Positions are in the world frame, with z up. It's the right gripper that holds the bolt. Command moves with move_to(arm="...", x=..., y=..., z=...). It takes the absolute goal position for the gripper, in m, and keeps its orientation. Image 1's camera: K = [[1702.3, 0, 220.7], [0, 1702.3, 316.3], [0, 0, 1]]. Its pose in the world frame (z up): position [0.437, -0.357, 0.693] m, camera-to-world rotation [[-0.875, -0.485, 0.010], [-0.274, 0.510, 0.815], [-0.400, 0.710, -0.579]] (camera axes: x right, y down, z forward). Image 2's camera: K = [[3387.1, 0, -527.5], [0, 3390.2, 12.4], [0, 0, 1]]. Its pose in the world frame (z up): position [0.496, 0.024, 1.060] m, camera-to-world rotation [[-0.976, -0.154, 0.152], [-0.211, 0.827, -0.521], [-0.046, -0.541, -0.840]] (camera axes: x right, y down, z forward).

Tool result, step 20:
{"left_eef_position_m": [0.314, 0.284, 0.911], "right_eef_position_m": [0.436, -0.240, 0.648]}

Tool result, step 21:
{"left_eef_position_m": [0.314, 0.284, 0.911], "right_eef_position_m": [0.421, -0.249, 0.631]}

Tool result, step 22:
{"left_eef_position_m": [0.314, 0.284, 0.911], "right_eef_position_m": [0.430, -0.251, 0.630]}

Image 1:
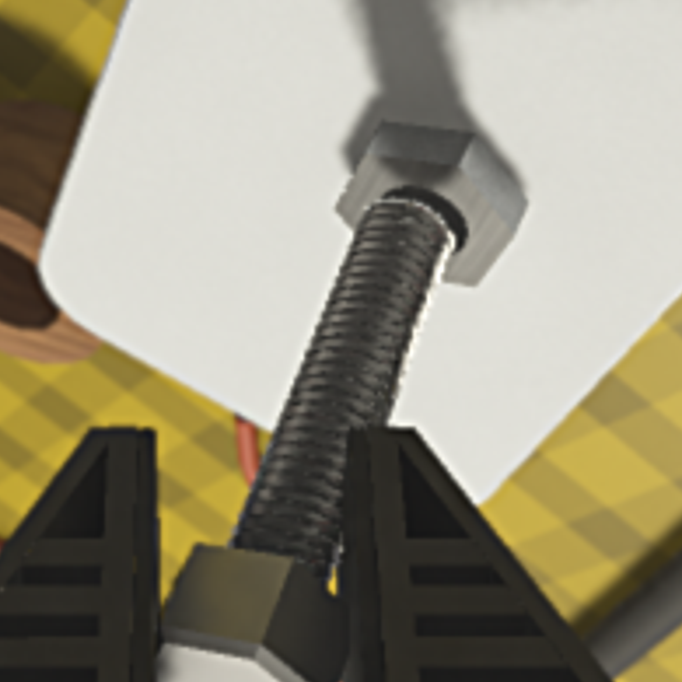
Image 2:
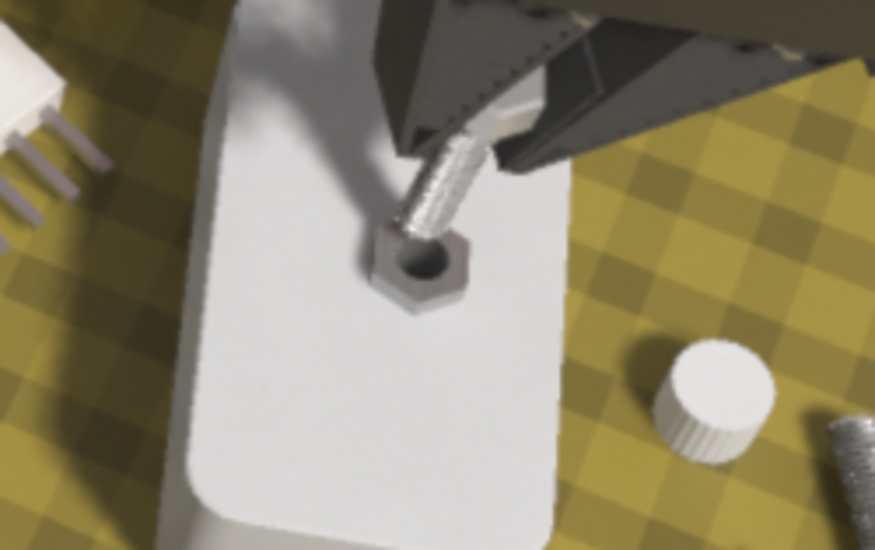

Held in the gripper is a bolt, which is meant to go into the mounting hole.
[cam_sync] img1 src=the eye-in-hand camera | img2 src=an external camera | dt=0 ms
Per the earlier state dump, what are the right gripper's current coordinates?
[0.430, -0.251, 0.630]
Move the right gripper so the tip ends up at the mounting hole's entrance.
move_to(arm="right", x=0.429, y=-0.247, z=0.625)
